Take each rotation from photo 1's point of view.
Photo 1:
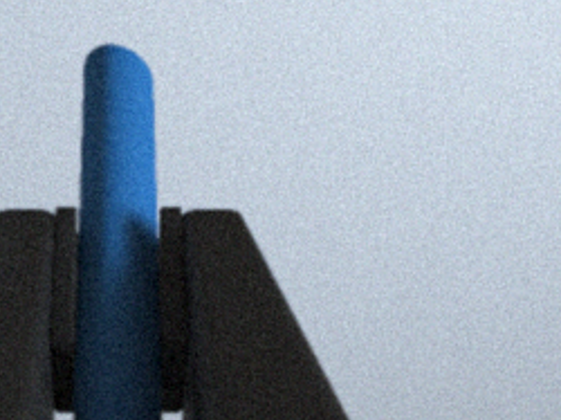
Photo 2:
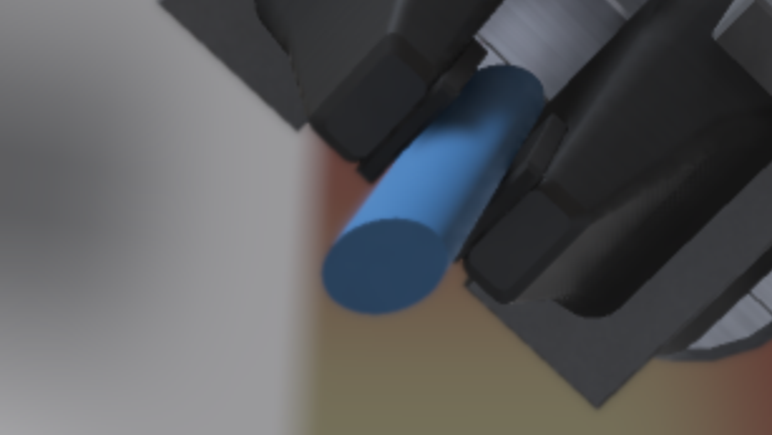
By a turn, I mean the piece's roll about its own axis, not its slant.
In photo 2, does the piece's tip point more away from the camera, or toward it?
toward
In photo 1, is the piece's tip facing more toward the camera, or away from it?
away
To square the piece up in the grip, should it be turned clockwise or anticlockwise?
clockwise
